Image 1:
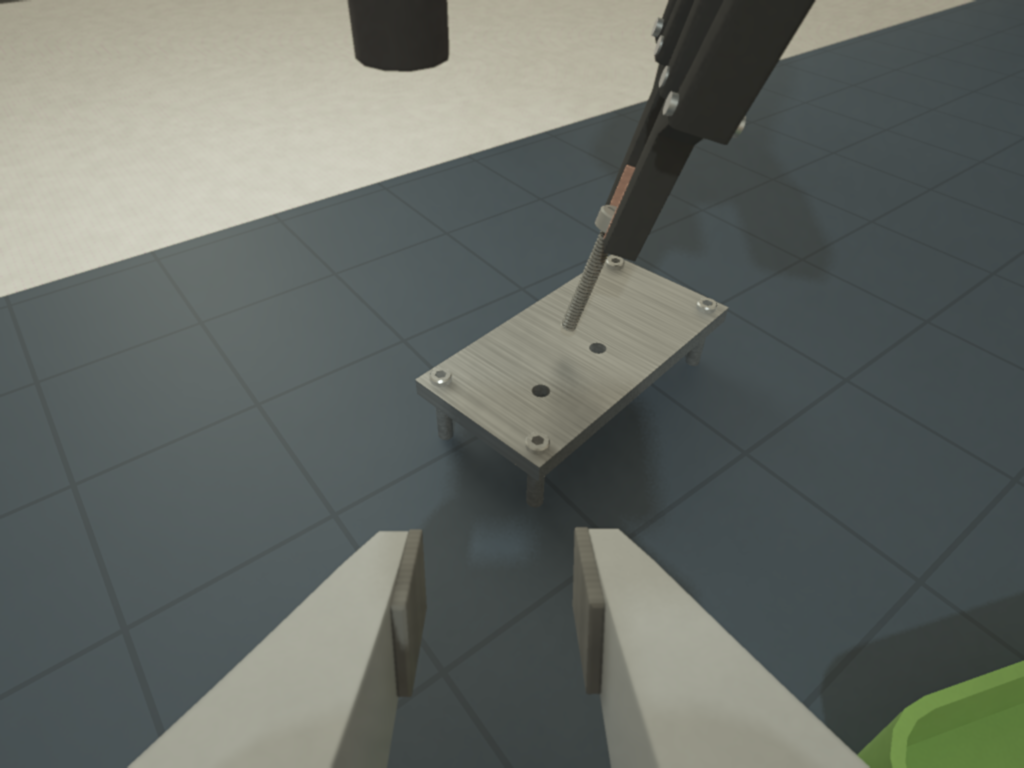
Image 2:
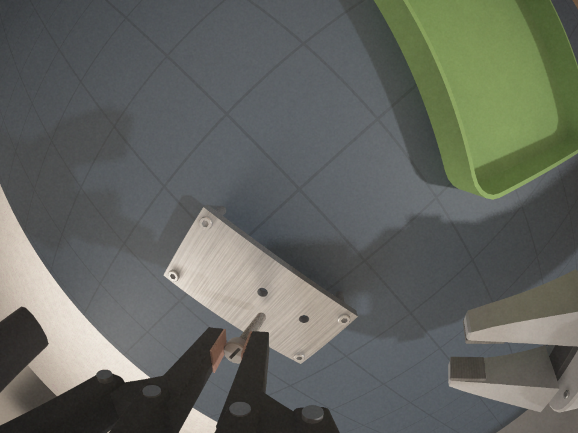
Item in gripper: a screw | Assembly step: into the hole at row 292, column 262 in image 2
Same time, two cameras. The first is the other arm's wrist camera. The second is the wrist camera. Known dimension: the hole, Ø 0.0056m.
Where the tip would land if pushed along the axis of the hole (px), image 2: (263, 307)

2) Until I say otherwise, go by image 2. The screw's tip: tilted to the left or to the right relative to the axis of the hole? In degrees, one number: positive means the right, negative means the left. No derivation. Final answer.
9
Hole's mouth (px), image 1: (597, 348)
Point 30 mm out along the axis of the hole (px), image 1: (607, 268)
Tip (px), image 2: (261, 316)

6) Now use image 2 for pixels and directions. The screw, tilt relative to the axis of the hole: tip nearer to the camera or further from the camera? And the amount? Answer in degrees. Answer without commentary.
14° further
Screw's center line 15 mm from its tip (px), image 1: (585, 287)
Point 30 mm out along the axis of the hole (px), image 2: (251, 329)
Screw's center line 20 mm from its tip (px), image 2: (250, 332)
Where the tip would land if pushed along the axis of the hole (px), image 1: (566, 346)
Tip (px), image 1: (567, 327)

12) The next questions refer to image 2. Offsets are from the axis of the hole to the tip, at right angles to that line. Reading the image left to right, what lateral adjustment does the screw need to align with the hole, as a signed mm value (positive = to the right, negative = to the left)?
-2.9 mm
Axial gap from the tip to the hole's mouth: 7.8 mm

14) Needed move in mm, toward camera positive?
9.6 mm

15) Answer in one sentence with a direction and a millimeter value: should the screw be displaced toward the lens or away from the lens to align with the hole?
It should be displaced 9.6 mm toward the lens.

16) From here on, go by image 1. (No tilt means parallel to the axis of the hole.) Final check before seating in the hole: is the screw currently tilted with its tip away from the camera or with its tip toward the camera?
It is tilted with its tip 6° toward the camera.

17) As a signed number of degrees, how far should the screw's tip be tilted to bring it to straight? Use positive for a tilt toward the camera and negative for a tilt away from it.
-6°
